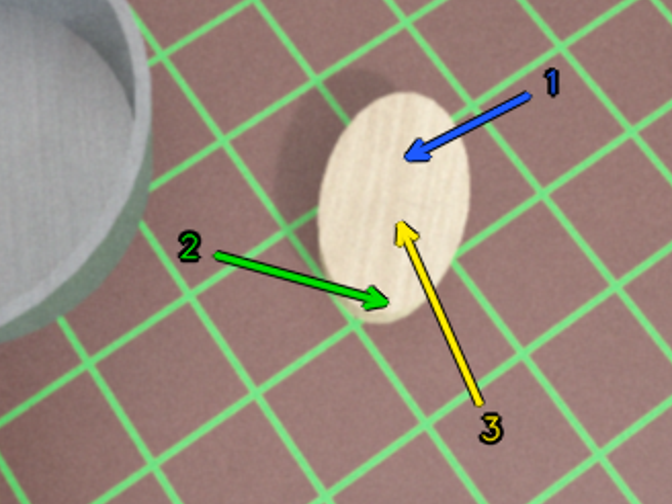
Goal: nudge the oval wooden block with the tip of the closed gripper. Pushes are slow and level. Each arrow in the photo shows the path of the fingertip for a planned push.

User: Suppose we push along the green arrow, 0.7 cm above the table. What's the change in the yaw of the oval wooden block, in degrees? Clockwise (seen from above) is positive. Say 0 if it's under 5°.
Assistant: -51
